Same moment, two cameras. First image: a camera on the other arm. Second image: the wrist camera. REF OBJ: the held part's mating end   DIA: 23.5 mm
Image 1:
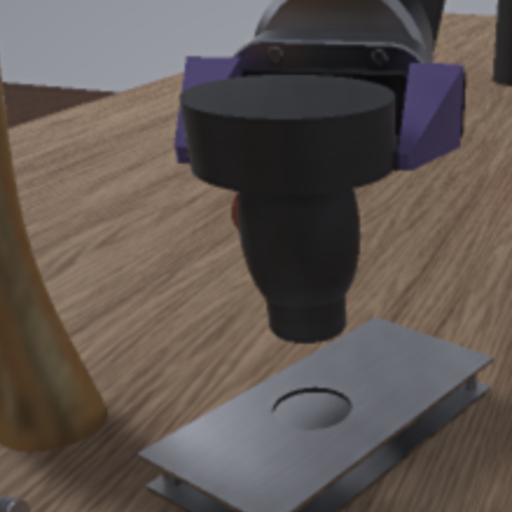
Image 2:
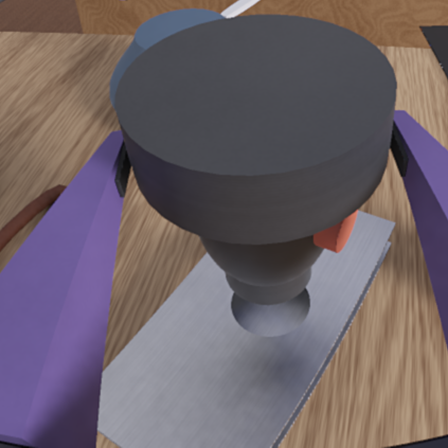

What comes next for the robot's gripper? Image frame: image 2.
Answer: Move the held part 5.1 mm away from the camera. Then guide it straight in.
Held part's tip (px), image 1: (308, 326)
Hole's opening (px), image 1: (312, 407)
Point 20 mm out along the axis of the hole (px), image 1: (307, 351)
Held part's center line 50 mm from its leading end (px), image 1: (293, 150)
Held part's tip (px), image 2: (268, 270)
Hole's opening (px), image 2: (270, 302)
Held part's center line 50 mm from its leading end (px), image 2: (258, 129)
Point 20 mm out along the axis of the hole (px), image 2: (268, 267)
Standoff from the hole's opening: 25.9 mm
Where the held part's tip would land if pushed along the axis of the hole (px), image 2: (271, 315)
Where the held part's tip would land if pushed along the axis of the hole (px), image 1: (314, 399)
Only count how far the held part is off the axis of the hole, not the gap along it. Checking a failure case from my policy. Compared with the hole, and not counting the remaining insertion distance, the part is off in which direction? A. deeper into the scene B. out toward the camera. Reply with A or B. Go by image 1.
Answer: A
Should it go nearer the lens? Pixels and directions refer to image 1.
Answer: Yes
